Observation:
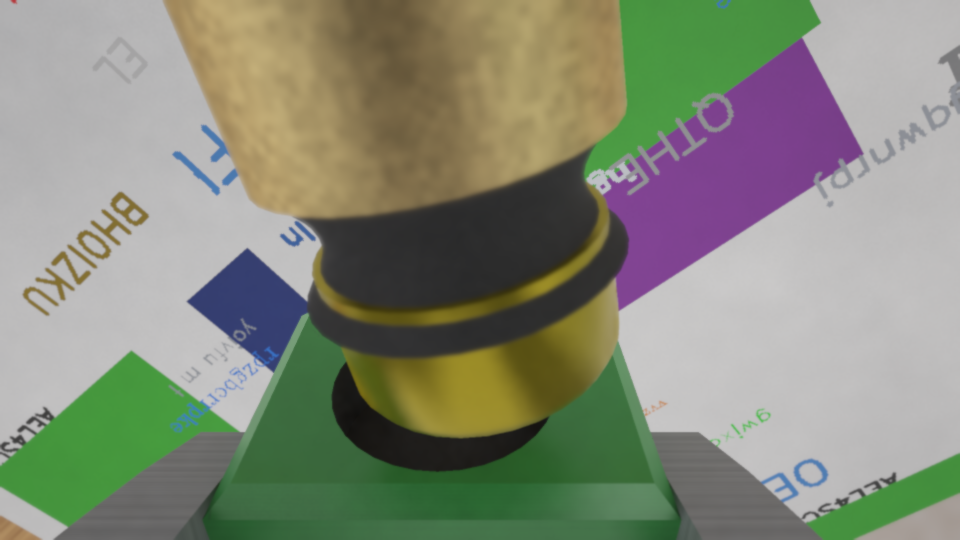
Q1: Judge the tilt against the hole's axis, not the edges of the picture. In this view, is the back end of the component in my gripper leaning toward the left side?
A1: Yes
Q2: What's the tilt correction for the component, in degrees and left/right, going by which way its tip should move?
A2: 11.5° left
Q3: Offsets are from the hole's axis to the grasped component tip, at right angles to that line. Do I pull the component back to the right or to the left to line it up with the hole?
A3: left
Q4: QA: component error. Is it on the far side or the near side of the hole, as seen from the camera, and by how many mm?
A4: Near side, 7 mm
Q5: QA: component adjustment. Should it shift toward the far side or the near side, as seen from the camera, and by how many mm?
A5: Far side, 7 mm
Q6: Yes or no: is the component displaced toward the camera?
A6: Yes
